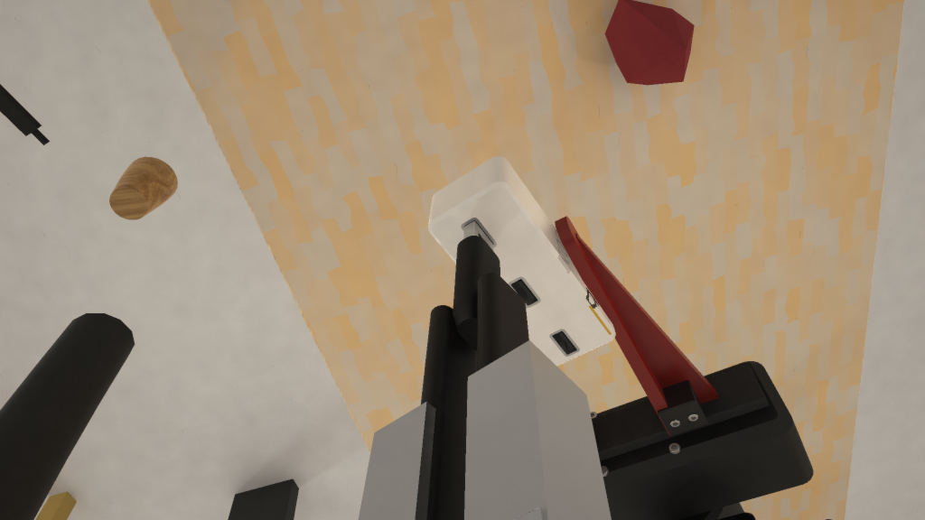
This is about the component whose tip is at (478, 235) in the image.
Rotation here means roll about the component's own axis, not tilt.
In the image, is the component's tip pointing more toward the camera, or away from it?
Away

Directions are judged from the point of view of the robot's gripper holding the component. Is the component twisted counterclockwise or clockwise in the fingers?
Clockwise

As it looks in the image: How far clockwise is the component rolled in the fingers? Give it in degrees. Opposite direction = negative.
6
